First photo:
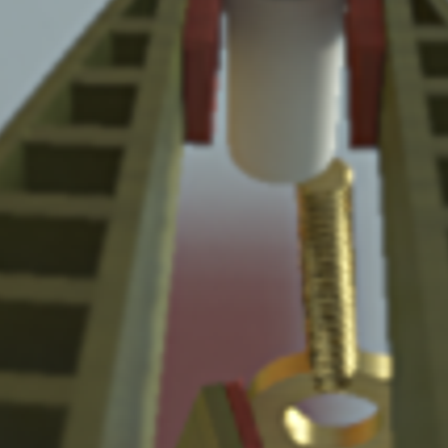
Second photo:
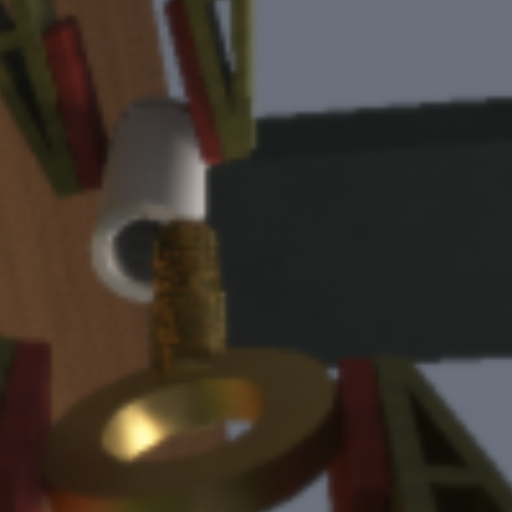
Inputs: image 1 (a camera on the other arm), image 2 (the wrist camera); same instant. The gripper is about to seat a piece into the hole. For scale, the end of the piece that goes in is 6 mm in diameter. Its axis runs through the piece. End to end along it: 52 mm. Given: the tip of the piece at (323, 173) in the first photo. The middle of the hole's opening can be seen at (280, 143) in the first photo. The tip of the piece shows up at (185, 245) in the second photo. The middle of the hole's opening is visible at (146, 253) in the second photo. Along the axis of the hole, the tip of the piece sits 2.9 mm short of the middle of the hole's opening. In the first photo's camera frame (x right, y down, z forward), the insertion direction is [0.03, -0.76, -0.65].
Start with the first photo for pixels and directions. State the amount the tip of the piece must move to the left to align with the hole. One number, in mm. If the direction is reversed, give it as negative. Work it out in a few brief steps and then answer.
Tip at (323, 173), hole at (280, 143)
Gap along the axis ≈ 2.9 mm
Pushed straight in, it lands at (324, 154)
Its miss has a component of 44.6 px to the right
Scale that way ≈ 10.17 px/mm
Offset = 44.6 / 10.17 = 4.4 mm
=> 4.4

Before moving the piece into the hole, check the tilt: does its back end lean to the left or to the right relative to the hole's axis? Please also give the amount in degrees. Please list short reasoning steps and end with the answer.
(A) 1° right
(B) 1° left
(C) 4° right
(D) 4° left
Tip at (323, 173)
30 mm back along its center line: (331, 356)
If it were straight, that would be at (312, 330)
The difference has a component of 20.0 px to the right
At about 8.61 px/mm, that's 20.0 / 8.61 = 2.3 mm
Its back end leans asin(2.3 / 30) = 4° that way, so its tip points to the left
=> C

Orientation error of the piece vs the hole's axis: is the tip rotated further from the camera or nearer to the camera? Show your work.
Tip at (323, 173)
30 mm back along its center line: (331, 356)
If it were straight, that would be at (312, 330)
The difference has a component of 26.3 px nearer to the camera
At about 7.16 px/mm, that's 26.3 / 7.16 = 3.7 mm
Its back end leans asin(3.7 / 30) = 7° that way, so its tip points further from the camera
=> further
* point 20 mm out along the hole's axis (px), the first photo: (277, 258)
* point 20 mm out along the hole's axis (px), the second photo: (133, 362)
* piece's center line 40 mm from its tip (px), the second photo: (190, 434)
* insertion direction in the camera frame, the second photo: [0.02, -0.50, 0.87]
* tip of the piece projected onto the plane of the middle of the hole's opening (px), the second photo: (186, 231)

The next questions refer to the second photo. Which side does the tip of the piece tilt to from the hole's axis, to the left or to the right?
left

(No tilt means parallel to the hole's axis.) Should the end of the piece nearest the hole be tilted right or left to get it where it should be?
right
